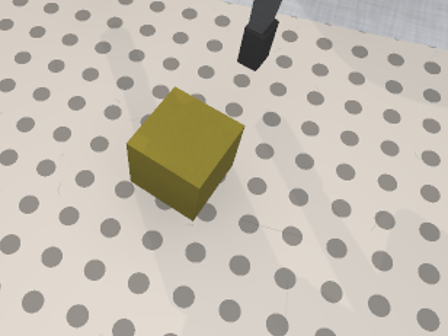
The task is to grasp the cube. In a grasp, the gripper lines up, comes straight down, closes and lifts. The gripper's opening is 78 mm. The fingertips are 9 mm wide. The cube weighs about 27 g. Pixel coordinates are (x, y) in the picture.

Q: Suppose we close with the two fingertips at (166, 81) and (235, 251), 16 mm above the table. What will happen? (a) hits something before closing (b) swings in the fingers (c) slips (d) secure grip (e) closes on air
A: d
